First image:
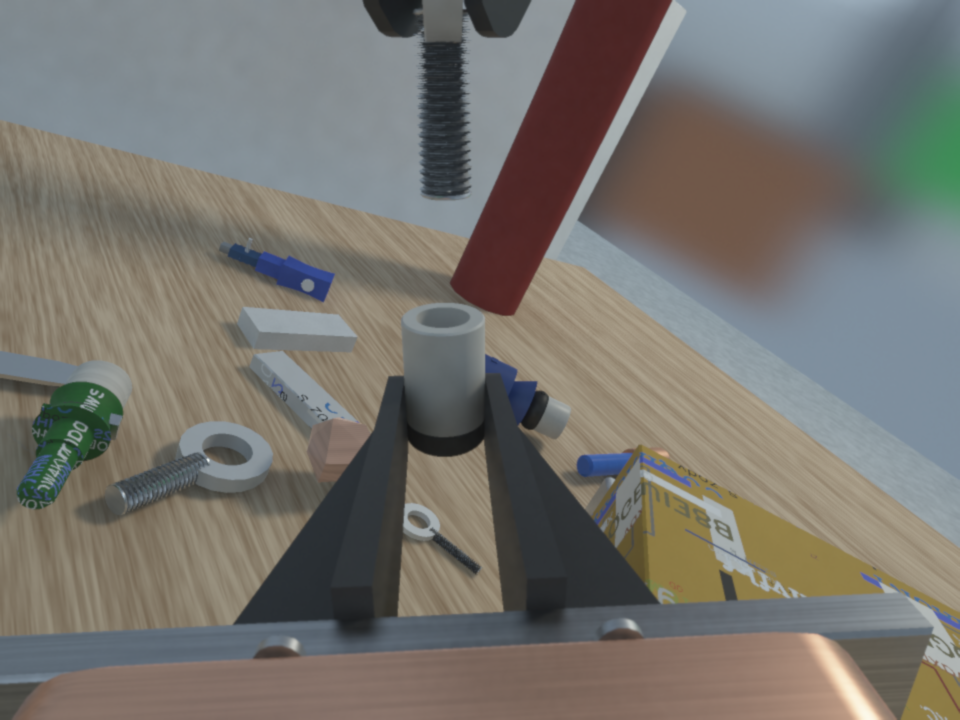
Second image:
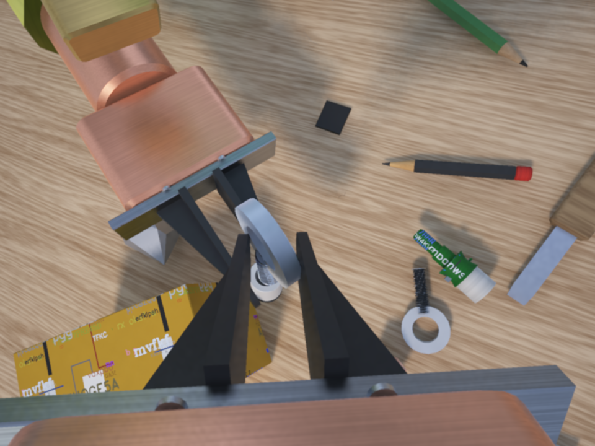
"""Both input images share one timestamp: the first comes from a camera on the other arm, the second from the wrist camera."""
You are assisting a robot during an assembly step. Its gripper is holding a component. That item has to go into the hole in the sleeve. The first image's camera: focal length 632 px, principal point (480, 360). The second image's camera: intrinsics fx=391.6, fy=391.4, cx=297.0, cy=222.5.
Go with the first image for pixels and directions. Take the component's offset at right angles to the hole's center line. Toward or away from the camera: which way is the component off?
Away from the camera
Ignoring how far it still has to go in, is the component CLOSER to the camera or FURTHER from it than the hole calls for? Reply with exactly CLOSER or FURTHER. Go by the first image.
FURTHER
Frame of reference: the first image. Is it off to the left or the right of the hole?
right
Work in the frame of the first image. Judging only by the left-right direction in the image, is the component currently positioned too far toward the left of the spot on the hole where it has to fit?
No
